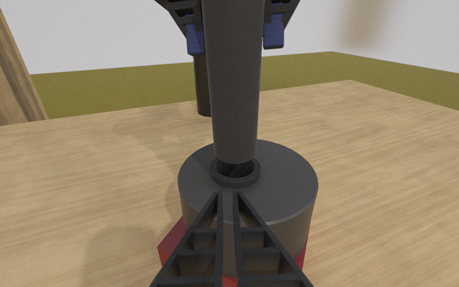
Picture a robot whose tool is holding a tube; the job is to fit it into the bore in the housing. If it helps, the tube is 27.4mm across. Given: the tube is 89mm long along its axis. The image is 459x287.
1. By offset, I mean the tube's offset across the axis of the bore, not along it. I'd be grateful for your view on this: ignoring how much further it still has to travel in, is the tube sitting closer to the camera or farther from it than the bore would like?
closer
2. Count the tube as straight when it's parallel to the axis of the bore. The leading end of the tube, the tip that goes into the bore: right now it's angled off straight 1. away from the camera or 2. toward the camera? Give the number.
1
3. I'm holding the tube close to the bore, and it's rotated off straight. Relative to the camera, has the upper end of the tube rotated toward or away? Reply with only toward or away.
toward
